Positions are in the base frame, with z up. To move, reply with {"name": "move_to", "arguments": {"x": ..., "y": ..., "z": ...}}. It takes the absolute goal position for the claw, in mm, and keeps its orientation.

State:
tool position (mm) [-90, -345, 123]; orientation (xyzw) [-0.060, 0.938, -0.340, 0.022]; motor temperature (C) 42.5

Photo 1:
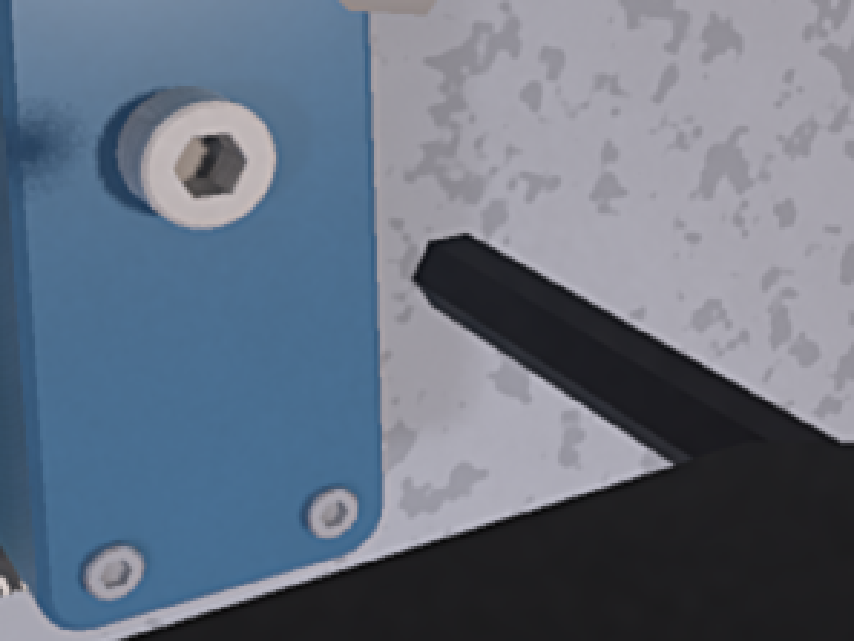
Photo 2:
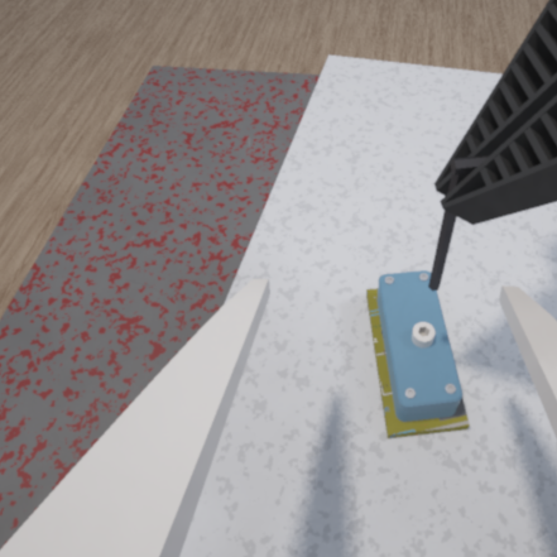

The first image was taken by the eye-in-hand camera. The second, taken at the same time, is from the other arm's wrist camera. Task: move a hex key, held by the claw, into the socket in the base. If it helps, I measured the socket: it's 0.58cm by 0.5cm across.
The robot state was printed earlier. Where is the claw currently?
[-90, -345, 123]
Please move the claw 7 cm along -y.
{"name": "move_to", "arguments": {"x": -90, "y": -415, "z": 123}}
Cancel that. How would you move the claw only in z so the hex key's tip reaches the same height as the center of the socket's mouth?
{"name": "move_to", "arguments": {"x": -90, "y": -345, "z": 82}}
